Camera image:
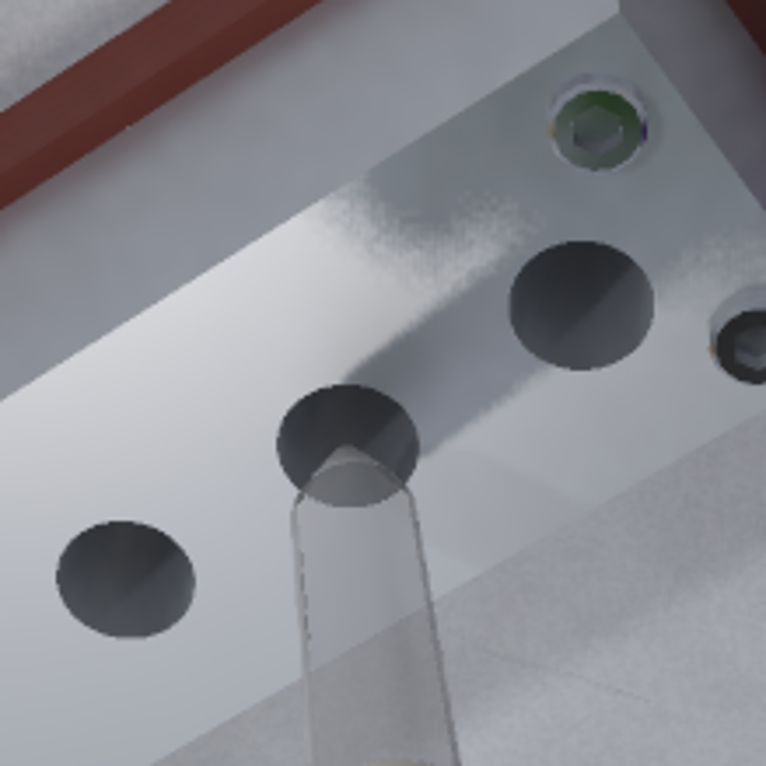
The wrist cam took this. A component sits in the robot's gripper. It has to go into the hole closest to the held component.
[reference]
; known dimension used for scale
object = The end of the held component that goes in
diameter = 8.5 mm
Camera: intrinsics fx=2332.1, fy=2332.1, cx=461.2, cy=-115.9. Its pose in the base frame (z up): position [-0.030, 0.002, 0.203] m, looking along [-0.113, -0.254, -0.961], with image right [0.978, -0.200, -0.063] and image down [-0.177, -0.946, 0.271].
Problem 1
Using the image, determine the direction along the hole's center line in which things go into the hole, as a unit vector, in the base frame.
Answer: [-0.03, 0.07, -1.00]
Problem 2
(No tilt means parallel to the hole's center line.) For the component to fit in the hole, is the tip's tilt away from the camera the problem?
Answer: Yes
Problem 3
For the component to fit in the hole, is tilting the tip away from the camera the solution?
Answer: No
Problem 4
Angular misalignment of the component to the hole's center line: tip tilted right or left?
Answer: left
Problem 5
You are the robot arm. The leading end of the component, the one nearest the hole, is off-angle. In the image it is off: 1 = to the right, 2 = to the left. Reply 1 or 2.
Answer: 2
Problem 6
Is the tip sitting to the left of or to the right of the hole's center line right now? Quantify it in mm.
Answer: 0.0 mm
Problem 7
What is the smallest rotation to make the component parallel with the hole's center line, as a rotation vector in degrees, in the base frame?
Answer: [1, -8, -1]
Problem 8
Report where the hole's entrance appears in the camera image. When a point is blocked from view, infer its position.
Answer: (348, 446)
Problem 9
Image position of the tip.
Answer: (346, 458)
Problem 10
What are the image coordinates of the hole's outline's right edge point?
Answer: (419, 455)
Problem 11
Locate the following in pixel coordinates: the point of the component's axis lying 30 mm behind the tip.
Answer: (380, 729)
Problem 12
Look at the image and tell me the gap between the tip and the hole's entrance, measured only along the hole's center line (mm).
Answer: 1.6 mm
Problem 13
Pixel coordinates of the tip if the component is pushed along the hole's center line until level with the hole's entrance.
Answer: (347, 446)
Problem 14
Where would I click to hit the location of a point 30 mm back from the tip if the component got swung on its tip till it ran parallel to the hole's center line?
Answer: (311, 749)
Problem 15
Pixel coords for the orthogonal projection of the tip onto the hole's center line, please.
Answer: (346, 459)
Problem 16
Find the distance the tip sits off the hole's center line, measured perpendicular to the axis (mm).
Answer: 0.0 mm
